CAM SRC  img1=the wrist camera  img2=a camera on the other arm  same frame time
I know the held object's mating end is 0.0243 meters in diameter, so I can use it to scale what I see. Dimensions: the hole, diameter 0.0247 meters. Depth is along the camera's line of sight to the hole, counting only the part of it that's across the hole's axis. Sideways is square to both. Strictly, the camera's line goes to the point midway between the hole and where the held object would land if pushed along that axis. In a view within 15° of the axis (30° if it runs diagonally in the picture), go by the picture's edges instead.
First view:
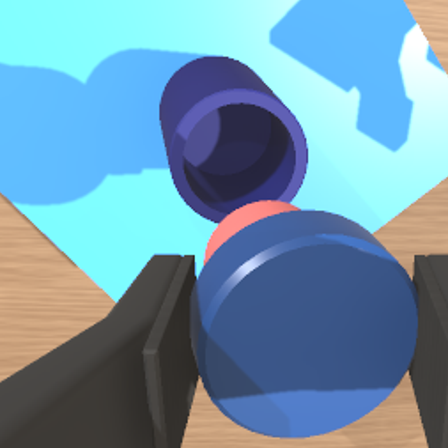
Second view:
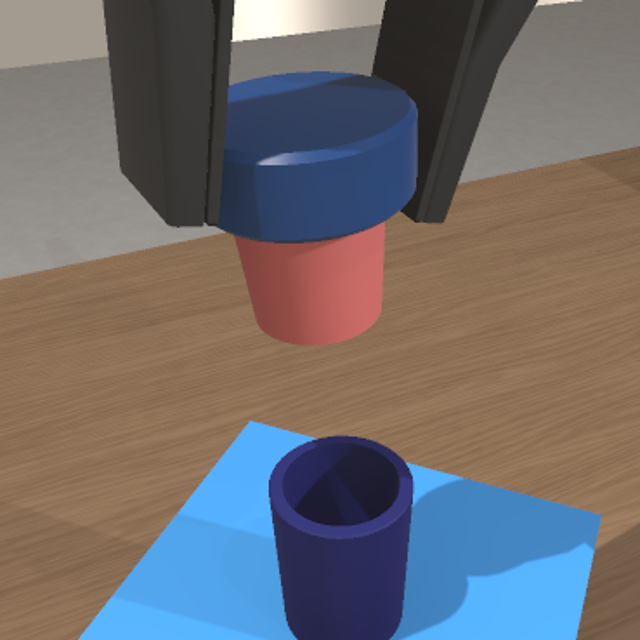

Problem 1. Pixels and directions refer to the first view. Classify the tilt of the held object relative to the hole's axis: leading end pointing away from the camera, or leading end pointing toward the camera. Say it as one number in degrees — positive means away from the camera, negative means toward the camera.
-2
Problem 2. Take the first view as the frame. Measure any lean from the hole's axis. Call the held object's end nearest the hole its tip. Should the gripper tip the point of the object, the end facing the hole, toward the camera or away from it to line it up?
Away from it
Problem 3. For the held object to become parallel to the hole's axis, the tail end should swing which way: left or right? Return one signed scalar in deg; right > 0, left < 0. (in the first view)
-3
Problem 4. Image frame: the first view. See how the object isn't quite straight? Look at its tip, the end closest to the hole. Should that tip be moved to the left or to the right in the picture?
Right
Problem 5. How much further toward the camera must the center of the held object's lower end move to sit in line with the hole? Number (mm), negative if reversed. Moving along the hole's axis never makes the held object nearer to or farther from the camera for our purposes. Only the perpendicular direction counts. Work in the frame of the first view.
+7.1
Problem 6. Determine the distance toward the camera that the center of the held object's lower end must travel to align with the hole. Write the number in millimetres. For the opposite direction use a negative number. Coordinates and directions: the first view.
+7.1
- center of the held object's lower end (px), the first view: (265,259)
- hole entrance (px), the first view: (240,161)
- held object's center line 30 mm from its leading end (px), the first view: (312,341)
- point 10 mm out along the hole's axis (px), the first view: (247,174)
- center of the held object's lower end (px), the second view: (318,308)
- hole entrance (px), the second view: (341,482)
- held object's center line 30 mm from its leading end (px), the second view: (298,120)
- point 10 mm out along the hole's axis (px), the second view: (340,446)
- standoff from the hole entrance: 35.8 mm
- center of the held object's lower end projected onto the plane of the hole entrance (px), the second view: (325,458)
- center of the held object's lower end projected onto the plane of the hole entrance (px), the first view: (238,196)
